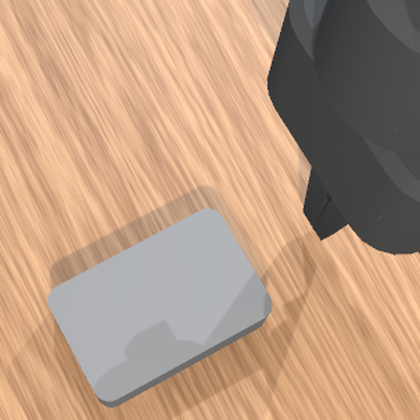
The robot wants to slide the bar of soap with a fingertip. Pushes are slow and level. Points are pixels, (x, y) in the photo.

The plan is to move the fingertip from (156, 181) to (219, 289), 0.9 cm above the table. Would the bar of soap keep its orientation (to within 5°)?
No.
